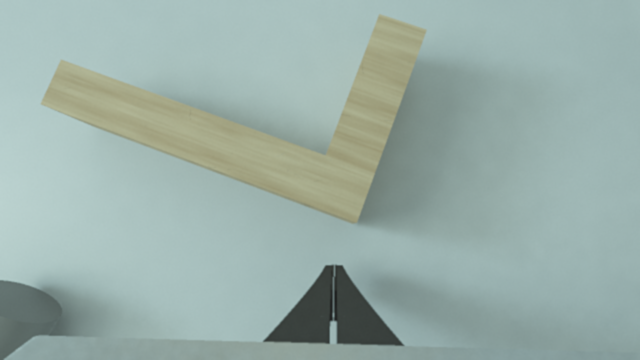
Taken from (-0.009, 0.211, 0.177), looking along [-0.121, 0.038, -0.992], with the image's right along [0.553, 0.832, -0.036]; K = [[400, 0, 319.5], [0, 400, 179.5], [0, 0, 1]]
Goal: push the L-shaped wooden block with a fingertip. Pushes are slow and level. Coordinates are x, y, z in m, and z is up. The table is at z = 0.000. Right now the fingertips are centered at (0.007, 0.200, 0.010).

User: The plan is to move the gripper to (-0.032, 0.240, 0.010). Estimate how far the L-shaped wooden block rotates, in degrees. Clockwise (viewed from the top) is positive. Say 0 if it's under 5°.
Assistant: -23

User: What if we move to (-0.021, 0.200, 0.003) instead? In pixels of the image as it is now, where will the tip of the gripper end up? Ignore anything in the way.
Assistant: (298, 221)

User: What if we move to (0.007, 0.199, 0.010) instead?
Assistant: (330, 279)
